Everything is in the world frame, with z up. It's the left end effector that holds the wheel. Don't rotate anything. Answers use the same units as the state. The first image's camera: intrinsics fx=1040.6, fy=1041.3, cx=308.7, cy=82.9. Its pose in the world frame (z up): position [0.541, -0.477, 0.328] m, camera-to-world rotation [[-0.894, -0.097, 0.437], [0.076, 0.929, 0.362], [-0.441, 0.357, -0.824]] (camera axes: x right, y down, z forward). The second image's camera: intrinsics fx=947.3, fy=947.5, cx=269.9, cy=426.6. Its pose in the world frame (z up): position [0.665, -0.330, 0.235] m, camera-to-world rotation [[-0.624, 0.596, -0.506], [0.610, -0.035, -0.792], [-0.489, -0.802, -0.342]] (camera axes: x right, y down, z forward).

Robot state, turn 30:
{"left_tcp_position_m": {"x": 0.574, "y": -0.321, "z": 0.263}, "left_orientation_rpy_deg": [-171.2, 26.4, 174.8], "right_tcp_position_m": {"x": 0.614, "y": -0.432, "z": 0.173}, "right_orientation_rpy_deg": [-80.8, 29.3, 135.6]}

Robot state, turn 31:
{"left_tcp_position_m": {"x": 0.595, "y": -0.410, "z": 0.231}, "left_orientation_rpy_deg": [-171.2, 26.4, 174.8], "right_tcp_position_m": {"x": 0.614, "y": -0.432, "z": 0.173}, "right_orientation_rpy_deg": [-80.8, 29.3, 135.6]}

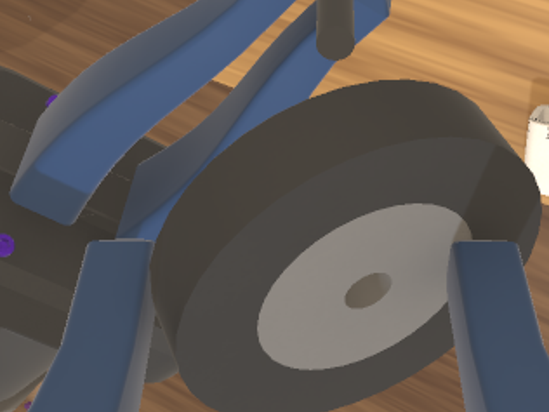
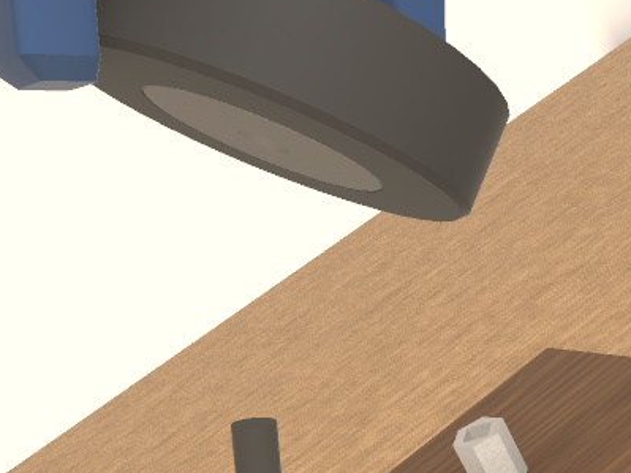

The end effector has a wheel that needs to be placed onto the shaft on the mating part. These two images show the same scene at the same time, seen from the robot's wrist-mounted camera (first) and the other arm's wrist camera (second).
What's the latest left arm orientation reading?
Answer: [-171.2, 26.4, 174.8]
